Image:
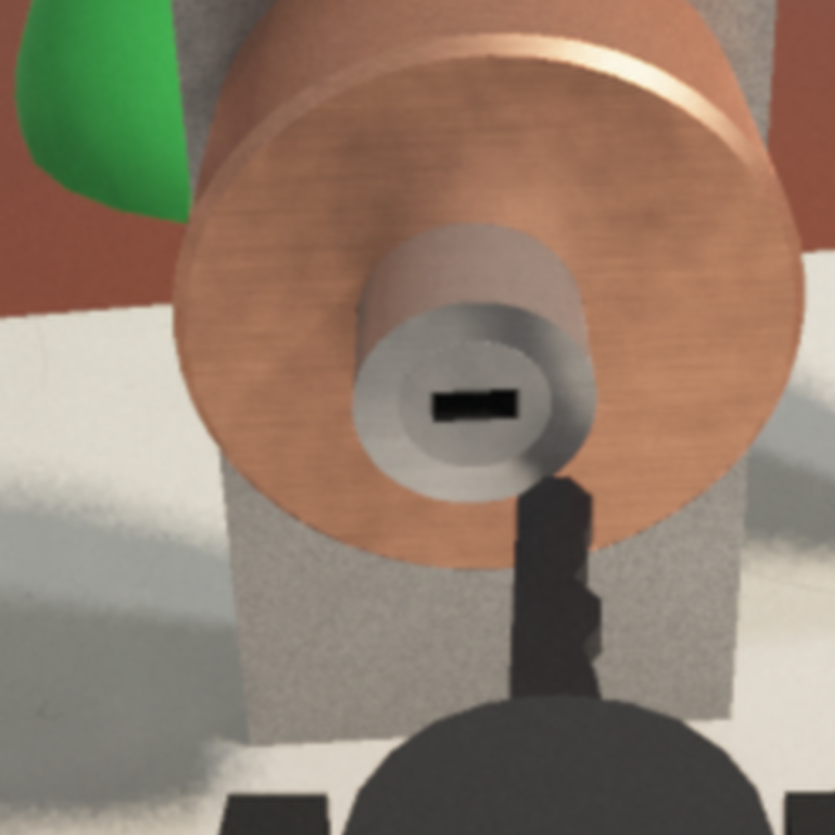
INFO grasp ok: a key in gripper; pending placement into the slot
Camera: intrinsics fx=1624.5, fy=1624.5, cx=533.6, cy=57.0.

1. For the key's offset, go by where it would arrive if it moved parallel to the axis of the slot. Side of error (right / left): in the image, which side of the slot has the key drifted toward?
Right

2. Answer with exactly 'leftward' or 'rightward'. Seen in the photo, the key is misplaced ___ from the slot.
rightward

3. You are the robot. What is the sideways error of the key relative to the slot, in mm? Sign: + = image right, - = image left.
+6.3 mm

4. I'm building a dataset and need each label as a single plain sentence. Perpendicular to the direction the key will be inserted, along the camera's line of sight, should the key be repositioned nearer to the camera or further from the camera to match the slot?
It should be repositioned nearer to the camera.

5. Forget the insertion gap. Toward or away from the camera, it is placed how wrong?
Too far away from the camera

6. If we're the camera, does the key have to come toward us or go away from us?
toward us

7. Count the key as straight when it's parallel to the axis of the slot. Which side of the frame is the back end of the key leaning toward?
Left

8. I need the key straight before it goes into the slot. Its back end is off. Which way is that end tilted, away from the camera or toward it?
Toward the camera.

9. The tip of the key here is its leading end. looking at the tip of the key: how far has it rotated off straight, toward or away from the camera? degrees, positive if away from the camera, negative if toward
+6°

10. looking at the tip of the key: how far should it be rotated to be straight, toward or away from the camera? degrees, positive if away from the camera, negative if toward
-6°
